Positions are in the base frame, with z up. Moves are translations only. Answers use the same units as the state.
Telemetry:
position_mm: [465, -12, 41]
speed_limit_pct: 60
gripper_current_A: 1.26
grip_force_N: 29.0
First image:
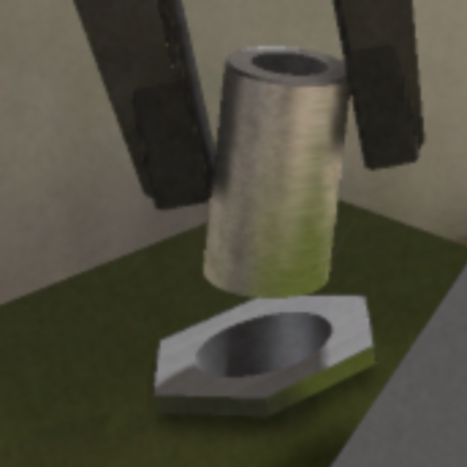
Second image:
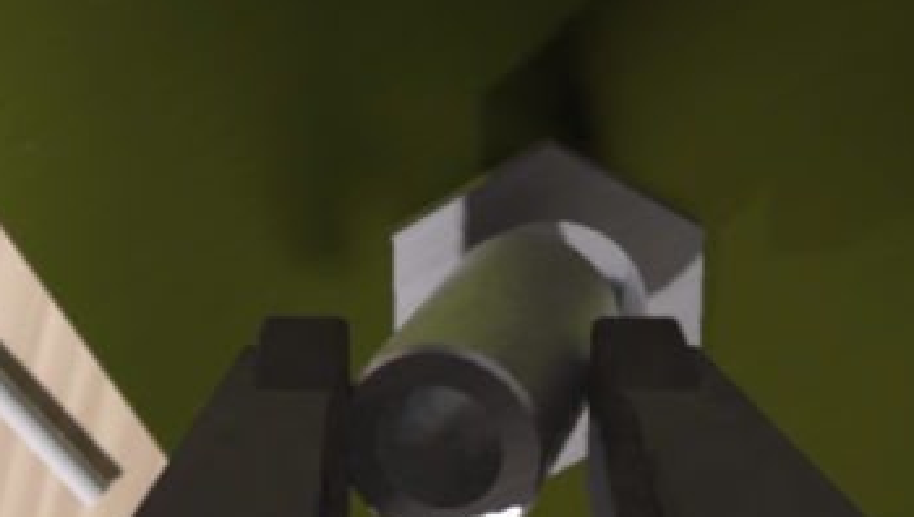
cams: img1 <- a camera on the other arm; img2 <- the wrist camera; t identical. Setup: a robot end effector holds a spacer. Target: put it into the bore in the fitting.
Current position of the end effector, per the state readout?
[465, -12, 41]

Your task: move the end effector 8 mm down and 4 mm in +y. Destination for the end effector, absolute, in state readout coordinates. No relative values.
[465, -8, 33]
